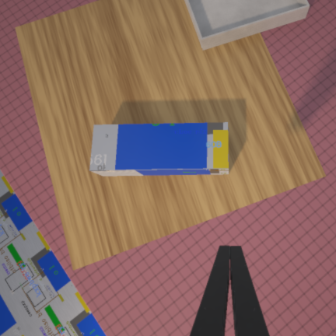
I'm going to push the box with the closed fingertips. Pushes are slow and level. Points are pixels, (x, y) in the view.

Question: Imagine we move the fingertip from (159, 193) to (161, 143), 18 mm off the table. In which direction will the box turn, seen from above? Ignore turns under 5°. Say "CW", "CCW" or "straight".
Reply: straight

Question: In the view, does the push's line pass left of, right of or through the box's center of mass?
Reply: Through it

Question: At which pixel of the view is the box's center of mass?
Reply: (163, 150)
